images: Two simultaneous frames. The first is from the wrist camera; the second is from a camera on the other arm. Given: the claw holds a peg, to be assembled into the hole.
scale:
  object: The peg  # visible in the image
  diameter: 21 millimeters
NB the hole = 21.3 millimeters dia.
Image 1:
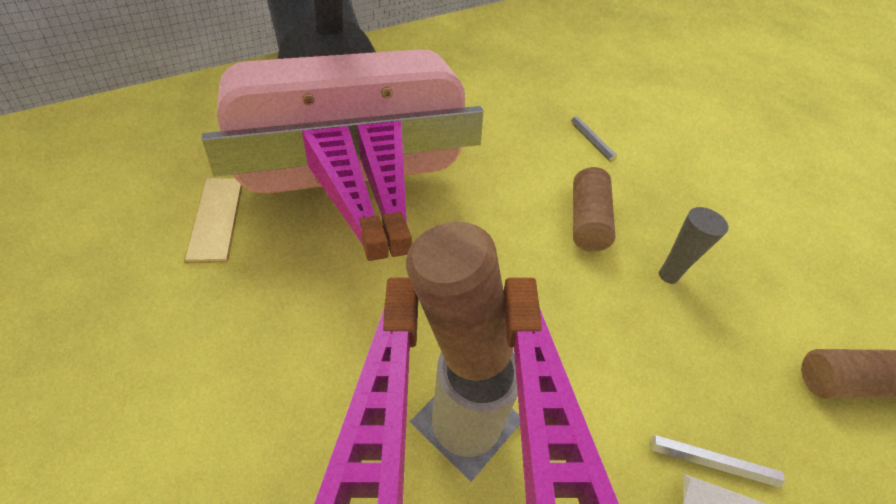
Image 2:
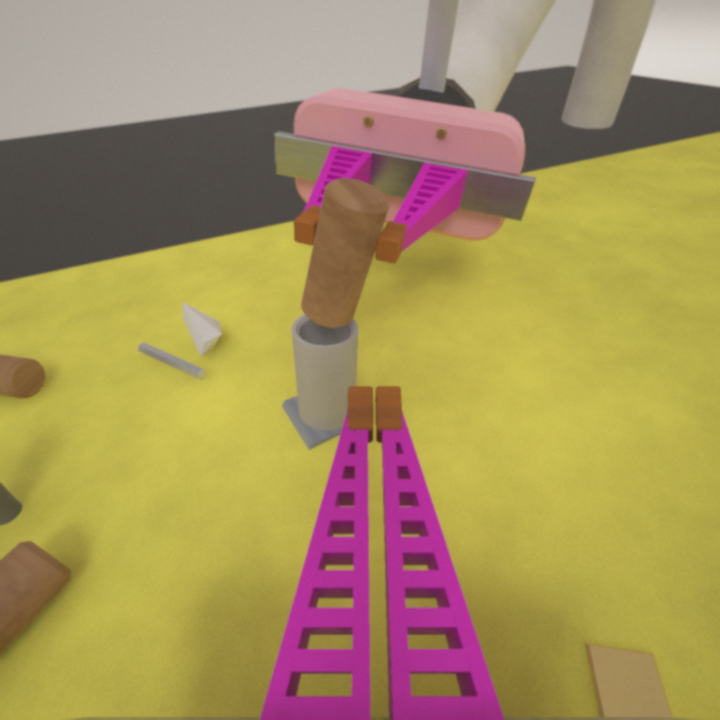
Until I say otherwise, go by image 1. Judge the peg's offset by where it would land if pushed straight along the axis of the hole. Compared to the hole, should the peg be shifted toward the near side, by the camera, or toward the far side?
Toward the near side, 1.5 mm.
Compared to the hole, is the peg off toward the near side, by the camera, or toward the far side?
Toward the far side, 1.5 mm.
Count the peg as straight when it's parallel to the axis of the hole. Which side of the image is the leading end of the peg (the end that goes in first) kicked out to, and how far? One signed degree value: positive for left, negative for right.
-14°
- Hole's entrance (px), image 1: [481, 368]
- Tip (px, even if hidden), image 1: [478, 349]
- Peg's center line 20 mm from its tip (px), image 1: [468, 316]
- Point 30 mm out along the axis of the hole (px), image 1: [493, 320]
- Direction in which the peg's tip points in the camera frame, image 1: [0.18, 0.60, 0.78]
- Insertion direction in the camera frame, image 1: [-0.06, 0.61, 0.79]
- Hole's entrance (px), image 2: [325, 327]
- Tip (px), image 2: [326, 313]
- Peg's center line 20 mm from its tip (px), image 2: [338, 269]
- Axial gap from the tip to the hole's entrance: 8.6 mm
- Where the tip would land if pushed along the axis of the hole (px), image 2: [327, 331]
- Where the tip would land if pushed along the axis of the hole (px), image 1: [475, 362]
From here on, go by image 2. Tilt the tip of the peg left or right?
Right
